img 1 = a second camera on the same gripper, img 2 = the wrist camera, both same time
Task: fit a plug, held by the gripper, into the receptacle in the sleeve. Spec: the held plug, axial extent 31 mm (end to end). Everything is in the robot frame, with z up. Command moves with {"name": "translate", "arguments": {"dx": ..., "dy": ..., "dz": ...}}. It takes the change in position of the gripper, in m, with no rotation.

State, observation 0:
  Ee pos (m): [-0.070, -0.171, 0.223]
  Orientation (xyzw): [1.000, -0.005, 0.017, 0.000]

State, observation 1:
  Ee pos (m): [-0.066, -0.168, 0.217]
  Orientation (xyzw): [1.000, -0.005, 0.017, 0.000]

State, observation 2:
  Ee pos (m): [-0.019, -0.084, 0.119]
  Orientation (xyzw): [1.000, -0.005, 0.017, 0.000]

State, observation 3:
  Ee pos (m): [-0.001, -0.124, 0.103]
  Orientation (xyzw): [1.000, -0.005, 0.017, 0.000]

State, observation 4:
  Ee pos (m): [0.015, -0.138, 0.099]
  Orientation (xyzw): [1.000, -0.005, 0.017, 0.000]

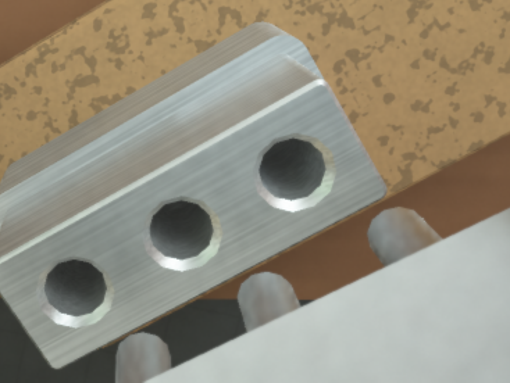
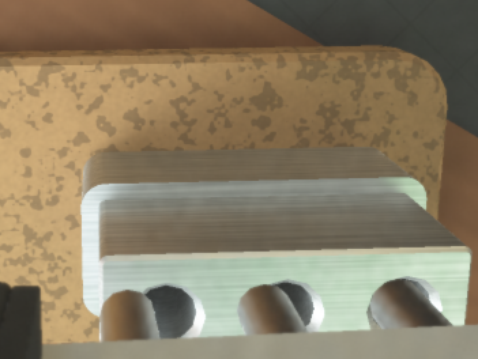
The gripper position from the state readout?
[0.015, -0.138, 0.099]

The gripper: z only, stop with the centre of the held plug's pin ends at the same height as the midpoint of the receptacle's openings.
{"name": "translate", "arguments": {"dx": 0.000, "dy": 0.000, "dz": -0.007}}

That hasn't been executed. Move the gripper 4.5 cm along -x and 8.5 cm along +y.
{"name": "translate", "arguments": {"dx": -0.045, "dy": 0.085, "dz": 0.000}}
